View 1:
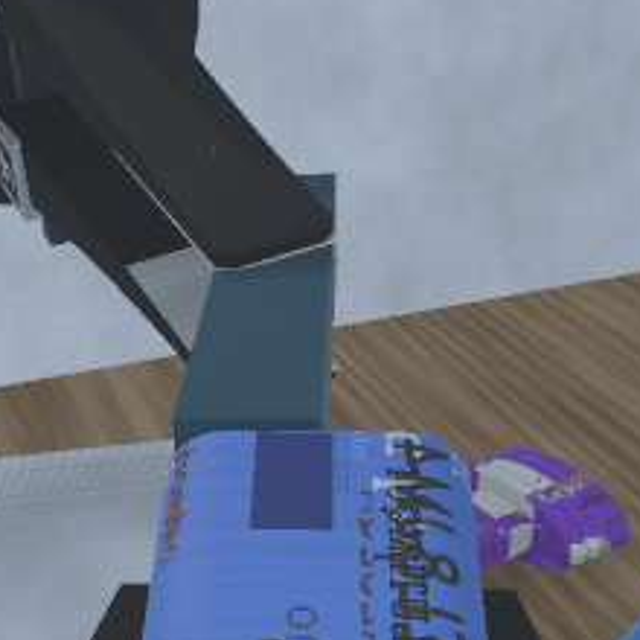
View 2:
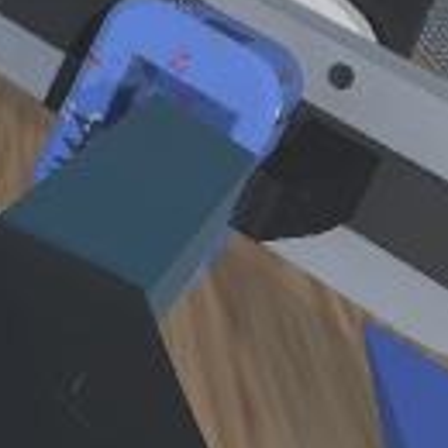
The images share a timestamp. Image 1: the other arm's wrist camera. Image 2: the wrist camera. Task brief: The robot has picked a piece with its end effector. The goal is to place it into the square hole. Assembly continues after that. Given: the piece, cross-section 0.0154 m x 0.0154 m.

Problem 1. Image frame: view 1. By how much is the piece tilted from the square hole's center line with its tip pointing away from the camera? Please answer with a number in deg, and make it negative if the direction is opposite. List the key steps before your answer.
Tip at (249, 482)
50 mm back along its center line: (277, 301)
If it were straight, that would be at (269, 227)
The difference has a component of 68.1 px away from the camera
At about 6.12 px/mm, that's 68.1 / 6.12 = 11.1 mm
Its rear end leans asin(11.1 / 50) = 13° that way, so its tip points towards the camera
=> -13
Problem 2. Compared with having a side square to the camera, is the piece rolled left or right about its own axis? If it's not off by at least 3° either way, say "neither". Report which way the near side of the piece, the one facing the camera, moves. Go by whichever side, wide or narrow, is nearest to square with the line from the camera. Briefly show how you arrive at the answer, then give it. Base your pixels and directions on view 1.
Across its tip, its midline runs from (177, 482) to (321, 483)
Square to the camera, that would run from (177, 471) to (320, 493)
So it's rolled about 10° left
=> left
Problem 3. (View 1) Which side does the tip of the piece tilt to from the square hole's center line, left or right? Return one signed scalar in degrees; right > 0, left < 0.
-2
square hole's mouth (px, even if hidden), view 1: (308, 549)
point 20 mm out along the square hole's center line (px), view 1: (312, 420)
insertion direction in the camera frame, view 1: [-0.05, 0.70, -0.72]
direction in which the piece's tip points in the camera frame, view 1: [-0.07, 0.52, -0.85]
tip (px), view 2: (183, 170)
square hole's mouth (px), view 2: (157, 136)
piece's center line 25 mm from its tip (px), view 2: (106, 250)
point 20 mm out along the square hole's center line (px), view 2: (117, 158)
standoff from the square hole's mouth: 9.3 mm
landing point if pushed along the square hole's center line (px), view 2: (198, 159)
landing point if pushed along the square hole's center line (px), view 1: (244, 546)
